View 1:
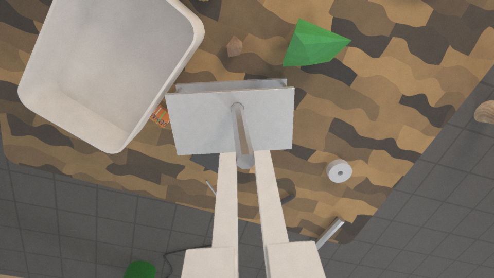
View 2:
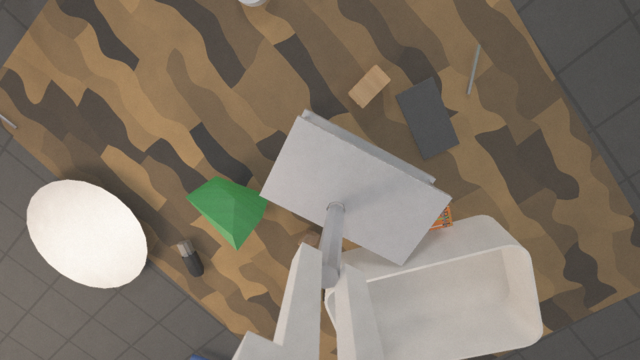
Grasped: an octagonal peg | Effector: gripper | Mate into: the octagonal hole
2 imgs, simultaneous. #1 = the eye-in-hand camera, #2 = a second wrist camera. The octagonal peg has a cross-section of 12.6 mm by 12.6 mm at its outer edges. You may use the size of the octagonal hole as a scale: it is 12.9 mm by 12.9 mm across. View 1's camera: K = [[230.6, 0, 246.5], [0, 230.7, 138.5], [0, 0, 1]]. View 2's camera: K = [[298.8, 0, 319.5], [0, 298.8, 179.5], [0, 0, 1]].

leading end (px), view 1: (237, 109)
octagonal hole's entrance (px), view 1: (237, 109)
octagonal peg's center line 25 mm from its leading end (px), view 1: (238, 119)
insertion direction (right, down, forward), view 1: [-0.03, -0.45, 0.89]
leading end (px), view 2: (335, 212)
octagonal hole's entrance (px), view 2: (336, 209)
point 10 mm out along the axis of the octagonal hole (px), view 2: (335, 215)
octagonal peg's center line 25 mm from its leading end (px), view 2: (333, 224)
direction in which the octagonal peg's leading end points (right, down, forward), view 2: [0.10, -0.24, 0.96]
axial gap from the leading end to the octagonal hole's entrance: 2 mm
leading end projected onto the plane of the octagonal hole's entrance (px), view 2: (335, 210)
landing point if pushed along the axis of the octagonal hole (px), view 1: (237, 108)

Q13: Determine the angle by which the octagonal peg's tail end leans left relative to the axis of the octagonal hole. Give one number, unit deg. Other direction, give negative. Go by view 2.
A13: +2

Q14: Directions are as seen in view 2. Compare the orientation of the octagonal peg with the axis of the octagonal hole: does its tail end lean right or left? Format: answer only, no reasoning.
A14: left

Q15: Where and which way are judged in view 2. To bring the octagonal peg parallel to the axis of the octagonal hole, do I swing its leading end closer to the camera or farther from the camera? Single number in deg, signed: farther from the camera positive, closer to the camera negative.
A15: -6

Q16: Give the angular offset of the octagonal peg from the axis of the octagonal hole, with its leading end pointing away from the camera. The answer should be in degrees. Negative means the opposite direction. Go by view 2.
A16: +6

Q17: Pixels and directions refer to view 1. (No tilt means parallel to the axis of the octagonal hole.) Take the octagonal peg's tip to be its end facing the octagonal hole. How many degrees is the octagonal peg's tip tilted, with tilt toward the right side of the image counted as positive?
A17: -5°

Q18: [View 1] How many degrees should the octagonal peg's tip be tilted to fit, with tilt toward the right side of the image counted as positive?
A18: 5°
